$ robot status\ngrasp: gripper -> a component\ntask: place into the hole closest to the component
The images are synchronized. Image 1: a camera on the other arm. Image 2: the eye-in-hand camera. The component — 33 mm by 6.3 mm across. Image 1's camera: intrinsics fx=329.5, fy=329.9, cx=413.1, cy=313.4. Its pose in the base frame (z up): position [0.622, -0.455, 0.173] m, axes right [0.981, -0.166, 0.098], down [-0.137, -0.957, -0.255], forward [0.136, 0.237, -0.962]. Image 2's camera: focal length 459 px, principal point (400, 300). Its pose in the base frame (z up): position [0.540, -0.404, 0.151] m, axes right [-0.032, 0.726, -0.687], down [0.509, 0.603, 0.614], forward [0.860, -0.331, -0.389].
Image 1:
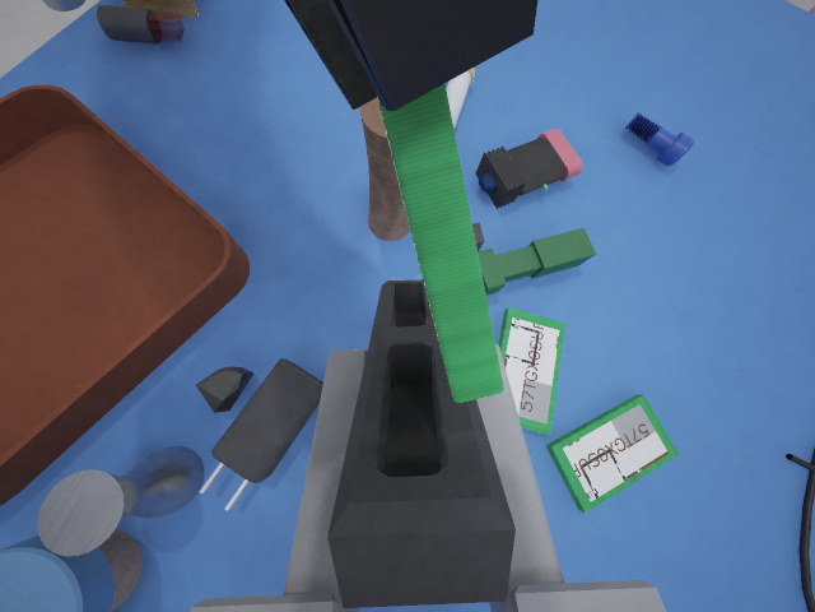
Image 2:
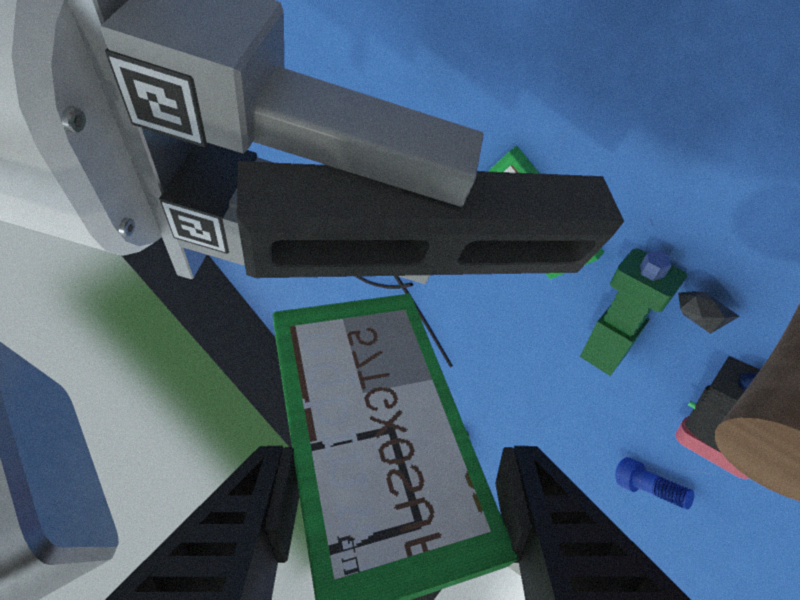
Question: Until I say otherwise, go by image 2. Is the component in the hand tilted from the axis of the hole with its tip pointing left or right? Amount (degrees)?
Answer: Left, 8°
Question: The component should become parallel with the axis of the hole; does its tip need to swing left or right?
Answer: Right
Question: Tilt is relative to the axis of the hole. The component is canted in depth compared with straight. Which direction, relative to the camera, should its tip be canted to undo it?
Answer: Toward the camera
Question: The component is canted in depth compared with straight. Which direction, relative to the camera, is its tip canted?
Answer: Away from the camera
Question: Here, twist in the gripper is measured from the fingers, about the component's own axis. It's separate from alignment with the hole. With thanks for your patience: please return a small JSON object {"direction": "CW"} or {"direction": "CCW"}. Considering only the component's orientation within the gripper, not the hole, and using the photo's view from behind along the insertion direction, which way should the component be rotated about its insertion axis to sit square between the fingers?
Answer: {"direction": "CCW"}
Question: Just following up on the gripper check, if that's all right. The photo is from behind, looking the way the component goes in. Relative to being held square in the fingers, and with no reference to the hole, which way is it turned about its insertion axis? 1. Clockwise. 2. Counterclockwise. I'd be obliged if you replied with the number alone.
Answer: 1
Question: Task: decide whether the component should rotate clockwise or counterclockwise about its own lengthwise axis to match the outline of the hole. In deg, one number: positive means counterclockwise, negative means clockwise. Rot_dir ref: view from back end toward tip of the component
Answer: -1
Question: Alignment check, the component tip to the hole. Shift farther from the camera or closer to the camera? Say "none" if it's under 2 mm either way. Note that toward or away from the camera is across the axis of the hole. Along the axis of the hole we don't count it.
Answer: Closer
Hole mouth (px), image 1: (409, 390)
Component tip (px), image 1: (459, 345)
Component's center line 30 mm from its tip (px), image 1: (415, 154)
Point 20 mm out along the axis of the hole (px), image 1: (404, 288)
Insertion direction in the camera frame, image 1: [0.04, 0.91, 0.40]
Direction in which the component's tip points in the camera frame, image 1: [0.25, 0.92, 0.30]
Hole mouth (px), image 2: (352, 254)
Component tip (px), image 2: (344, 310)
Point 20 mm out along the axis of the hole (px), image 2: (361, 331)
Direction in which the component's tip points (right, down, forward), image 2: [-0.28, -0.74, 0.61]
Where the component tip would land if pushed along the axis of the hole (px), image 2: (340, 274)
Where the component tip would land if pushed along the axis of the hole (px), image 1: (457, 395)
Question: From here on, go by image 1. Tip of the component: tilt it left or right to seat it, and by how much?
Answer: Left by 13°
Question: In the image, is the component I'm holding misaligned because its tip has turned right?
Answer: Yes
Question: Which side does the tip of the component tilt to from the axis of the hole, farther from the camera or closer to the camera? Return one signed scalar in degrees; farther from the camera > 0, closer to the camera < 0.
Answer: -5
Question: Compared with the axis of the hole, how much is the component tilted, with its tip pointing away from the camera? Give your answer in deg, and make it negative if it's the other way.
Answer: -5
